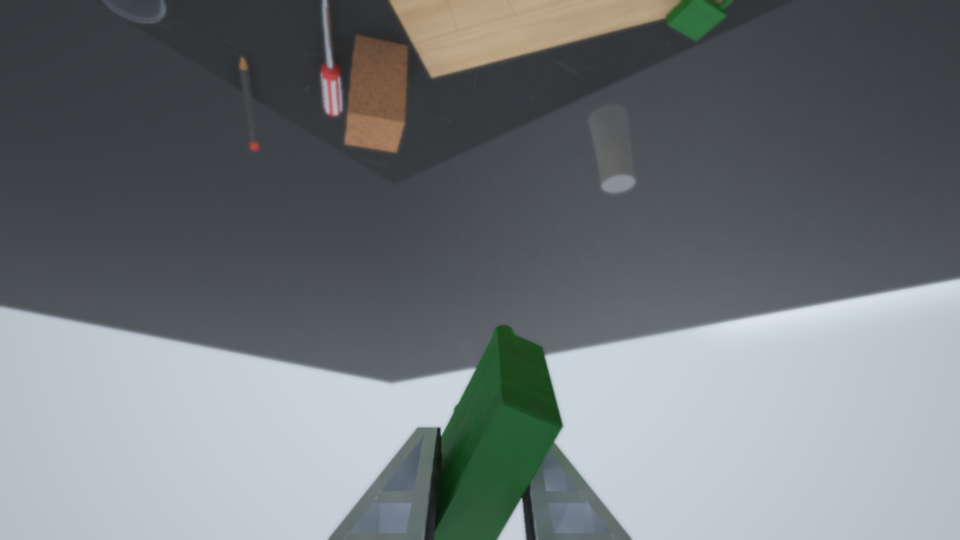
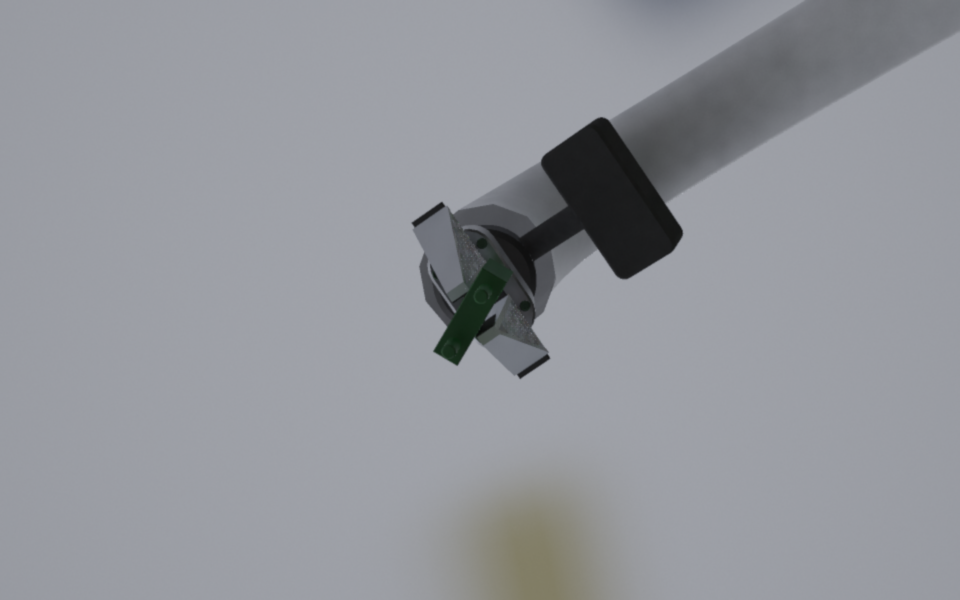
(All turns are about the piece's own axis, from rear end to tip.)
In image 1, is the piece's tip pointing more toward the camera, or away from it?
Away
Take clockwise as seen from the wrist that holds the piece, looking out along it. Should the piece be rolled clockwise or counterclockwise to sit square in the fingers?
Counterclockwise
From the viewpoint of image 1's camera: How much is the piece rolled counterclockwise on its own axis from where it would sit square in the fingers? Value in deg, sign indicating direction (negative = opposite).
-25
